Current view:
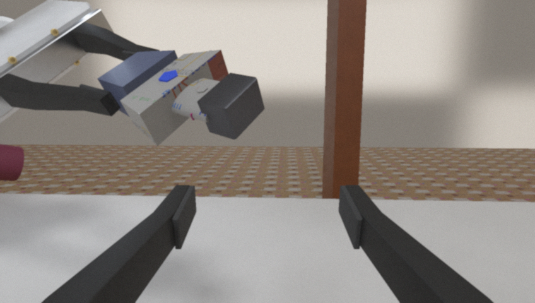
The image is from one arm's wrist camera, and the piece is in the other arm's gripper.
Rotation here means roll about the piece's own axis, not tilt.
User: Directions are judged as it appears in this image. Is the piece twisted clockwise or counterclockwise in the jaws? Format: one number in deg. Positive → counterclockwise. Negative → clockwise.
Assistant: -4

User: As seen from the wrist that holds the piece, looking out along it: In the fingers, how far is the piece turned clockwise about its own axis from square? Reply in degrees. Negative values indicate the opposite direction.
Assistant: -4

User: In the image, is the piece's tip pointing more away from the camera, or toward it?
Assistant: Toward
